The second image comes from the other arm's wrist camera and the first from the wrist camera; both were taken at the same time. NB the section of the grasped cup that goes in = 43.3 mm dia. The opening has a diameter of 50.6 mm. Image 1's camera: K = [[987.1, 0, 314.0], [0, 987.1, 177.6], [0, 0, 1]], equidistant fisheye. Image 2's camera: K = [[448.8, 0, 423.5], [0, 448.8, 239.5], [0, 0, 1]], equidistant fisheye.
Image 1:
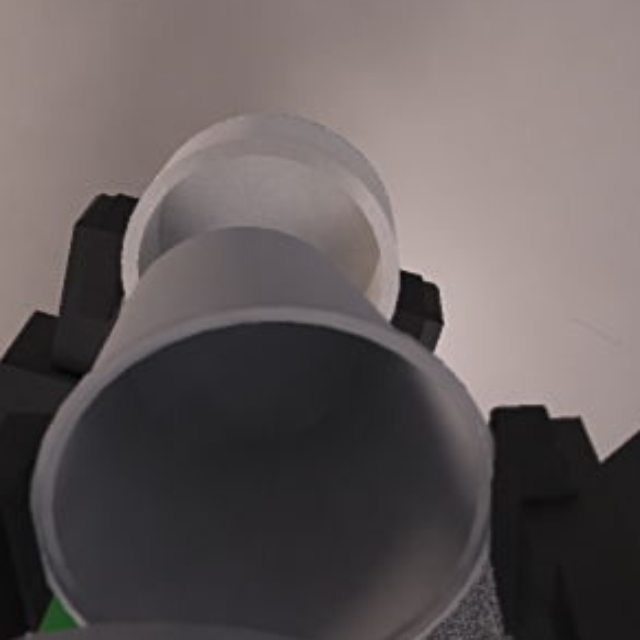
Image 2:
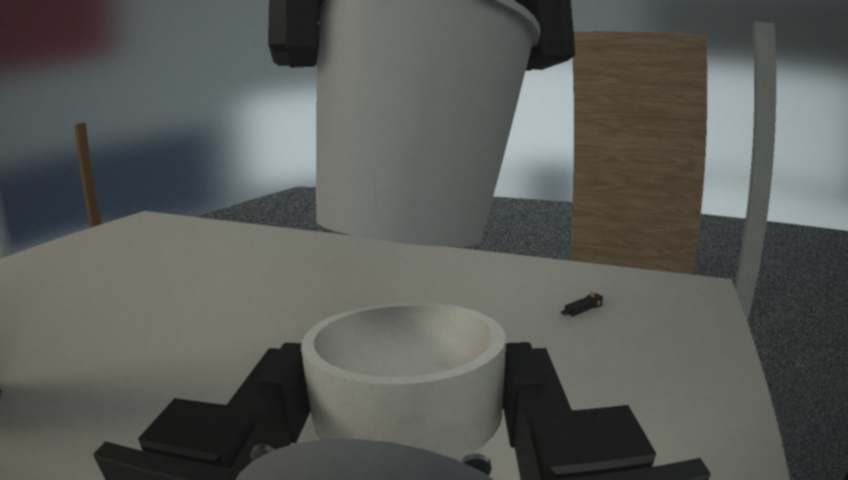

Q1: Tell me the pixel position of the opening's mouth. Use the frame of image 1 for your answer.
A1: (258, 275)
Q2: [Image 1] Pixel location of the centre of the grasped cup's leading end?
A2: (242, 343)
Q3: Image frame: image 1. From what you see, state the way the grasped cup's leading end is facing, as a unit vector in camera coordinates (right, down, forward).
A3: [-0.13, -0.25, 0.96]
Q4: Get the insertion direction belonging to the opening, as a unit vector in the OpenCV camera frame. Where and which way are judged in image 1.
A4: [0.04, -0.26, 0.97]
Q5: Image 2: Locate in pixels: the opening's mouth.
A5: (403, 335)
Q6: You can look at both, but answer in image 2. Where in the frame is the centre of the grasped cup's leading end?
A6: (399, 229)
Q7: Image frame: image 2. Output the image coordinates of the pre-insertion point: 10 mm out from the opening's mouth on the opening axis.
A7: (401, 301)
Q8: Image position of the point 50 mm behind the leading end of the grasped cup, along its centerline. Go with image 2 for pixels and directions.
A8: (423, 43)
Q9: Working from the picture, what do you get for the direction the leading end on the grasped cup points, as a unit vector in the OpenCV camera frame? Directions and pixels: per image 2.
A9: [-0.13, 0.98, 0.15]
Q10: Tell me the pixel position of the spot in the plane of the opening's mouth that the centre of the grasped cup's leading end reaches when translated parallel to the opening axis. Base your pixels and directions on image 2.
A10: (403, 336)
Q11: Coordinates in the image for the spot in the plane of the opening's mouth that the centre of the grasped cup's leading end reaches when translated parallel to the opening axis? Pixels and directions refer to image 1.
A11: (258, 282)
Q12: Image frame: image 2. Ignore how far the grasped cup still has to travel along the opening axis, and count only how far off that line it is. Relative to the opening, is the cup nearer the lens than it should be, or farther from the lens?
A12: Nearer
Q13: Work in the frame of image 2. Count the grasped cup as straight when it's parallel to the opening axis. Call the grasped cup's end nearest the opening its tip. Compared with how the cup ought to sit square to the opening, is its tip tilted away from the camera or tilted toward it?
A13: Toward it
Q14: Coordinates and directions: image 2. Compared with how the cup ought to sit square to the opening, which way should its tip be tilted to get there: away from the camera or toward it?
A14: Away from the camera
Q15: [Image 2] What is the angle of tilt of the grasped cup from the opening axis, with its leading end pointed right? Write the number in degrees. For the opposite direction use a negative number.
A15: -9
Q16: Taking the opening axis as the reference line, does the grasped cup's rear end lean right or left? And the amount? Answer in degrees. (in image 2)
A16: right, 9 deg
